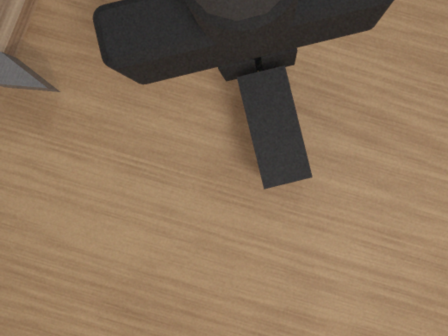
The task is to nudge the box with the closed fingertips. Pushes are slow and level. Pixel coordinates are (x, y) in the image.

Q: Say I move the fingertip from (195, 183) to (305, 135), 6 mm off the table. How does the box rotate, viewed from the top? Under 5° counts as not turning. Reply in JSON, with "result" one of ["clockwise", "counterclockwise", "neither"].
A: {"result": "counterclockwise"}

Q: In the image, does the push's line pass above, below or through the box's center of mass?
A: Below it

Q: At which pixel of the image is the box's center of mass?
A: (274, 130)

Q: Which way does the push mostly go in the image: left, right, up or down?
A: right
